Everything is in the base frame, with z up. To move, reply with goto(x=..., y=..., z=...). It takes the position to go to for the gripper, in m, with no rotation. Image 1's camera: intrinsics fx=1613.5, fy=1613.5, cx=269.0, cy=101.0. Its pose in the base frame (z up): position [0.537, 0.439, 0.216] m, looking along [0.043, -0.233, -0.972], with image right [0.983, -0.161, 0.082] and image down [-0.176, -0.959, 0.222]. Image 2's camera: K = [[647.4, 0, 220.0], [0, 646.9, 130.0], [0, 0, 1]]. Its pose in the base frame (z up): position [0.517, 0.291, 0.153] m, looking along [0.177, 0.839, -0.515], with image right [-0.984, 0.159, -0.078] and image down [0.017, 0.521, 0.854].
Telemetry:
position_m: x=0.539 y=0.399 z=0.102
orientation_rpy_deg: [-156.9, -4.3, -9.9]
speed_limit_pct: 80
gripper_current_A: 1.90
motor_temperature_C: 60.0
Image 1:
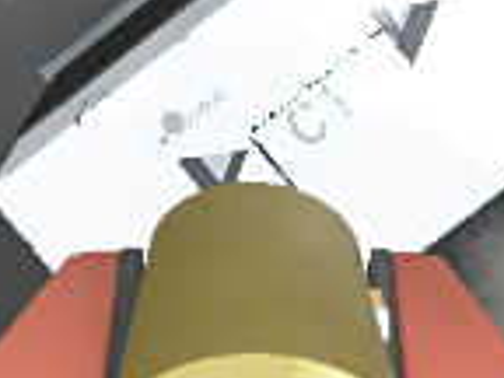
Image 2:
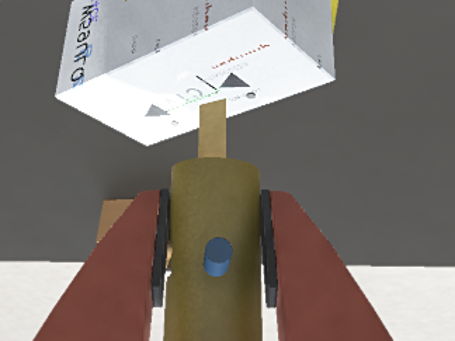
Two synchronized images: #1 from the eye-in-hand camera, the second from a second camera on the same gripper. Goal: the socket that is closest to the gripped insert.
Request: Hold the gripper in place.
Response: goto(x=0.539, y=0.399, z=0.102)
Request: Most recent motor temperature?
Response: 60.0 C
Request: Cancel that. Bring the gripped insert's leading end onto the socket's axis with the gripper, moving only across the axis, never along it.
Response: goto(x=0.536, y=0.401, z=0.102)
